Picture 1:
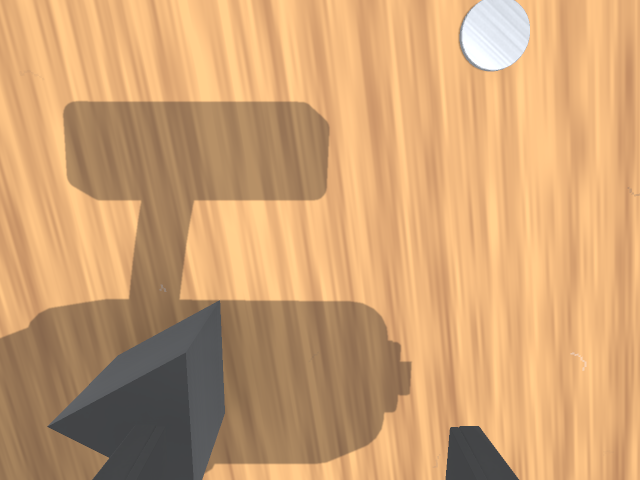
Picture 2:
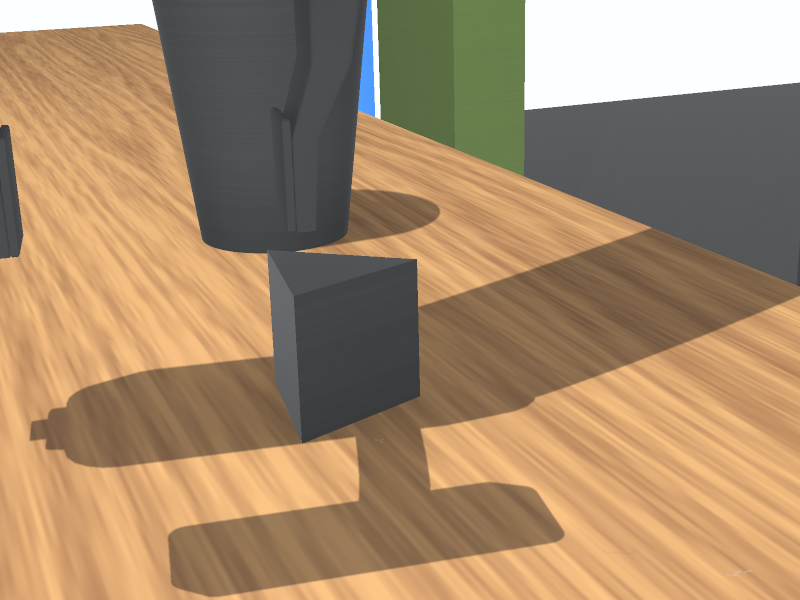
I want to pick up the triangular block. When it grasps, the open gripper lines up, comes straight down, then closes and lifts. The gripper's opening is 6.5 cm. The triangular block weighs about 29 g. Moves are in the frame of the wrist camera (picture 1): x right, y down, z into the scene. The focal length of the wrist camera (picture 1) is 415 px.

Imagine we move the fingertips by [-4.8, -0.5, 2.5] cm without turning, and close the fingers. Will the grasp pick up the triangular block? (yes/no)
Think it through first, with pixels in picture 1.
Open fingertips: [37, 399] and [259, 400]
Their height above the table: 2.6 cm
Way in: clear.
The fingers overlap it by 1.4 cm from their tips.
Width at the pads: 3.6 cm
Once gripped, the pads press on it head-on.
Weight: about 29 g
Center of mass: [168, 387], 0.5 cm horizontally from the middle of where it's gripped
The pads can hold that.
Answer: yes

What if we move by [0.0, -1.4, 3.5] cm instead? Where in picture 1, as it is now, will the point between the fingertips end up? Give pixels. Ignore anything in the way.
[311, 358]

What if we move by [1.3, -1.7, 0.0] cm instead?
[364, 388]

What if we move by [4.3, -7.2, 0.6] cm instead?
[481, 162]

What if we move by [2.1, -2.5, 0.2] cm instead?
[398, 353]

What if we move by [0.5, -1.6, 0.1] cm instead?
[327, 393]
